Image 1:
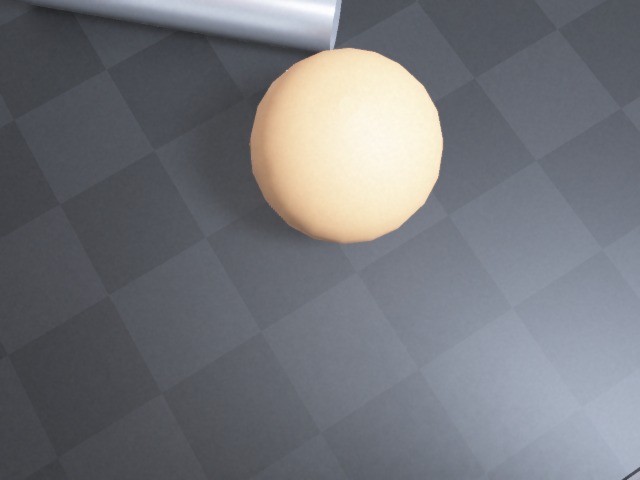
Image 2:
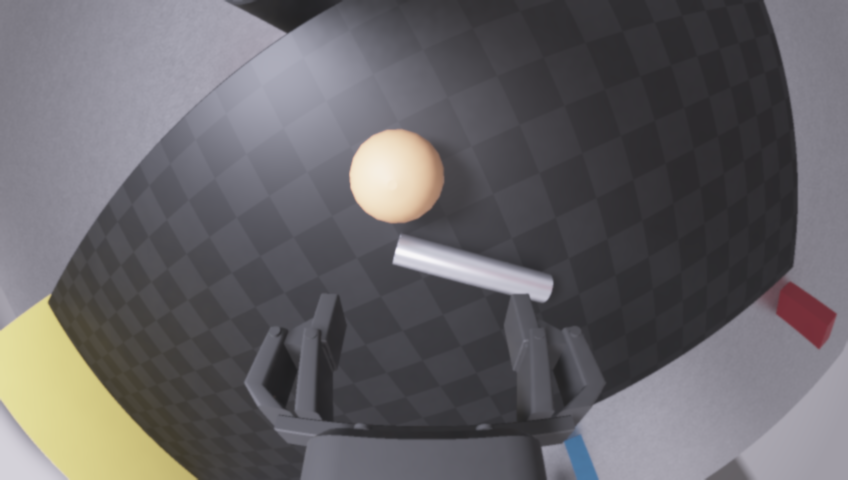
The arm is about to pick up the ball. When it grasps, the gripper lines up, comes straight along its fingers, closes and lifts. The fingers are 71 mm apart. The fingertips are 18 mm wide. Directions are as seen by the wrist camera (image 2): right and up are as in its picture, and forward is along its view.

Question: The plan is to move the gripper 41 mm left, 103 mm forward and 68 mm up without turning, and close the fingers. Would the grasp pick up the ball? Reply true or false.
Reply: false

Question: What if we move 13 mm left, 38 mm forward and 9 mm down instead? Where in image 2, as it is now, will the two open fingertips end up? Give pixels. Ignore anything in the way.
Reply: [336, 311] and [465, 313]

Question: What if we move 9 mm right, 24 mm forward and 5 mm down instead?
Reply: [371, 311] and [511, 310]

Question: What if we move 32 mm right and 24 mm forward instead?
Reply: [417, 301] and [553, 298]

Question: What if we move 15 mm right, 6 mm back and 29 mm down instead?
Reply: [376, 379] and [538, 375]

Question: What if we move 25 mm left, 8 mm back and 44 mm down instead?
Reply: [293, 403] and [449, 411]

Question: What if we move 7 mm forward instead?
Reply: [346, 307] and [502, 307]

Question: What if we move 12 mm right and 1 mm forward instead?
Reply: [371, 310] and [532, 308]
